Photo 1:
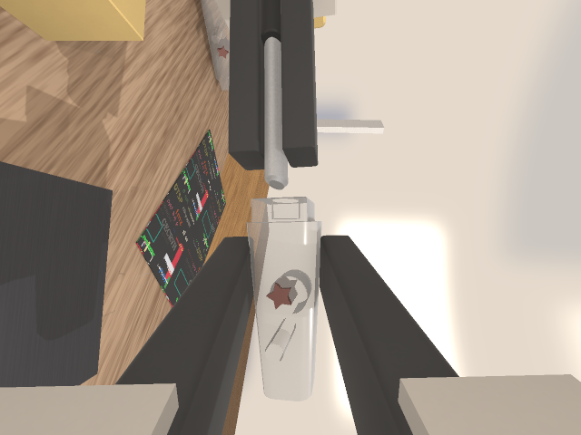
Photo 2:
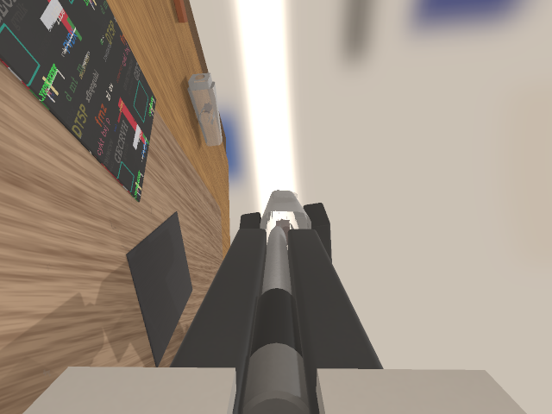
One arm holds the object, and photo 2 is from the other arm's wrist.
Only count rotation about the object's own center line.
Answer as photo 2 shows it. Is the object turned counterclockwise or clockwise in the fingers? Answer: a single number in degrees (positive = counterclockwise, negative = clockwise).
-11
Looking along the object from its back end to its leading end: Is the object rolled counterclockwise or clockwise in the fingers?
counterclockwise
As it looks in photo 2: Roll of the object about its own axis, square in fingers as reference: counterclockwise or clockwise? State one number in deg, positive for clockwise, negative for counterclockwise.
11
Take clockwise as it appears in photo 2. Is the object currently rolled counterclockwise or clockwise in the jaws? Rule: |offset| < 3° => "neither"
clockwise
